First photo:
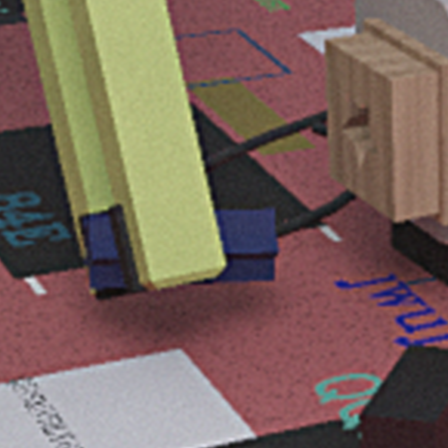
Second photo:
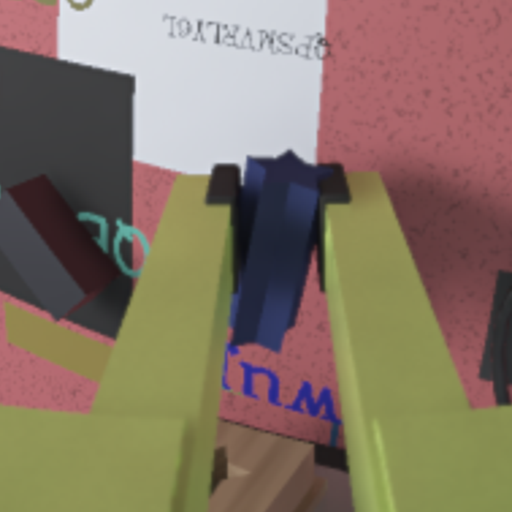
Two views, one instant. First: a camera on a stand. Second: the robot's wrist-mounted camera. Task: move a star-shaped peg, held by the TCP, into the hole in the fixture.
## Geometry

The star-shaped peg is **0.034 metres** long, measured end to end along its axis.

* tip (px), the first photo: (272, 242)
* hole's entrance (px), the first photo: (359, 129)
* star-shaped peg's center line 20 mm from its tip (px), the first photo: (166, 245)
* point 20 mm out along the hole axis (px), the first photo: (264, 147)
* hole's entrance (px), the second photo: (204, 469)
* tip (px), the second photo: (255, 329)
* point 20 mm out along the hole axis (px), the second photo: (198, 377)
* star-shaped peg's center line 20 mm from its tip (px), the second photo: (275, 241)
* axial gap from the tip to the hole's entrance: 19.1 mm
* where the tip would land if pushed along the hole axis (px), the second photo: (257, 412)
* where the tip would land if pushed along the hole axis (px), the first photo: (361, 223)
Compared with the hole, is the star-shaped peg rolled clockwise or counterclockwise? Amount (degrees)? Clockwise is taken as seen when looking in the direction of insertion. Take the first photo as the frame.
25° counterclockwise
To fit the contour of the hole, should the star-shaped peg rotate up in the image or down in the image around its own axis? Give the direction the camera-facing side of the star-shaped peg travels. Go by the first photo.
down
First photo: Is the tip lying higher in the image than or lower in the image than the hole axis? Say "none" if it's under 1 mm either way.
lower
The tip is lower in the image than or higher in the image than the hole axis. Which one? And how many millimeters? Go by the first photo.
18.2 mm lower
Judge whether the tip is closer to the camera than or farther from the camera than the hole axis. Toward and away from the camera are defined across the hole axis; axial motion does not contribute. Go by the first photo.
farther
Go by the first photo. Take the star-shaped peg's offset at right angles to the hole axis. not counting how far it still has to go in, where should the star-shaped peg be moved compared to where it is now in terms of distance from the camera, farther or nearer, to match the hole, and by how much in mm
nearer, 8.3 mm
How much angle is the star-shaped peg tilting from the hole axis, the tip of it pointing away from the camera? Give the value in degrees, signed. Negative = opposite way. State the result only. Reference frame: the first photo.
-11
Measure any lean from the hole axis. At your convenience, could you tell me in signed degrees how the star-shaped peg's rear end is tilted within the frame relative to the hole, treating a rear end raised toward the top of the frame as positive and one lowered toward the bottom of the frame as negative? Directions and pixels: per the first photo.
+10°
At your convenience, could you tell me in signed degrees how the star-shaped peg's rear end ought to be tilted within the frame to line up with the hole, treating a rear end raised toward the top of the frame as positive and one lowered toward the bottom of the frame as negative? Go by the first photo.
-10°
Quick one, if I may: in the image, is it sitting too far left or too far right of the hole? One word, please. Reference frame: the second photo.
right
